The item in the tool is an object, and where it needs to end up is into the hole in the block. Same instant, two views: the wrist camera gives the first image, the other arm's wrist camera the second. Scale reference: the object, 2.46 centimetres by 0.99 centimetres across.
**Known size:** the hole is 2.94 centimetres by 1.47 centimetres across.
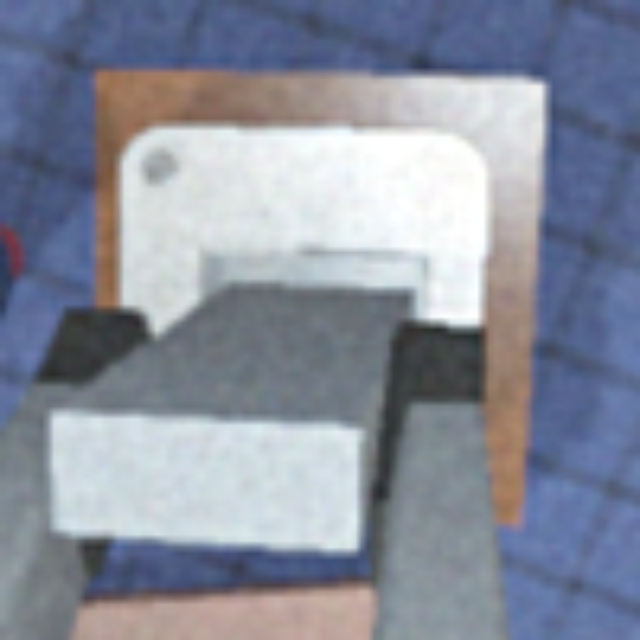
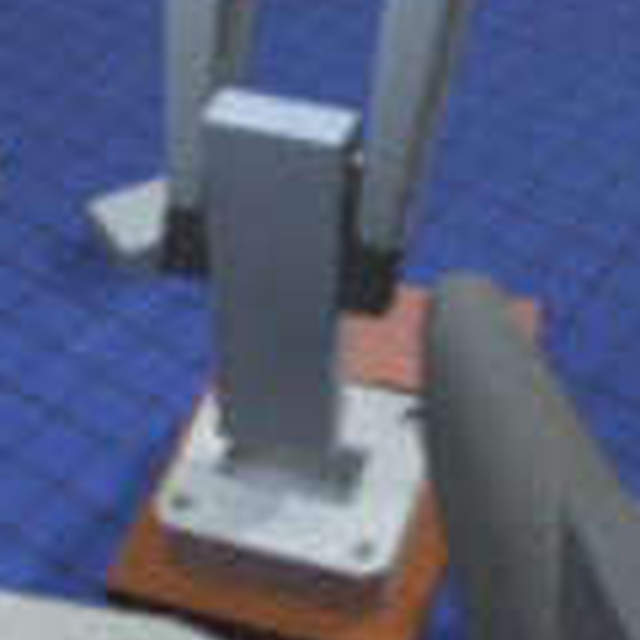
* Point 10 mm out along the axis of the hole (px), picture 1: [303, 321]
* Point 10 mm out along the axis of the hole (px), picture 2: [289, 427]
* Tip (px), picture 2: [280, 433]
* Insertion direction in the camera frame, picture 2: [-0.02, 0.77, 0.64]
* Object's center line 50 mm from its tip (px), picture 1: [260, 404]
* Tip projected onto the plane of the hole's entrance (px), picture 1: [328, 313]
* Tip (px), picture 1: [321, 322]
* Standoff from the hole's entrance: 7.3 mm
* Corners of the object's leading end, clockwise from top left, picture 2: [232, 403], [344, 430], [330, 463], [216, 436]
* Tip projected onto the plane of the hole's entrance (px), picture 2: [280, 457]
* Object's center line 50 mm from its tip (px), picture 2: [280, 245]
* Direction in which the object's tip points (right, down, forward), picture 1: [0.07, -0.23, 0.97]

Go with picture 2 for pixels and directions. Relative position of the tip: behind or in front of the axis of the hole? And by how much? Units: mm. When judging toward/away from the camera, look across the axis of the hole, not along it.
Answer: Behind, 1.0 mm

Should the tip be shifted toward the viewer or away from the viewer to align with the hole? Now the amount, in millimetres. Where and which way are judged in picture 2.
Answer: Toward, 1.0 mm
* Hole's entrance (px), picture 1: [313, 310]
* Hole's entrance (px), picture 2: [289, 460]
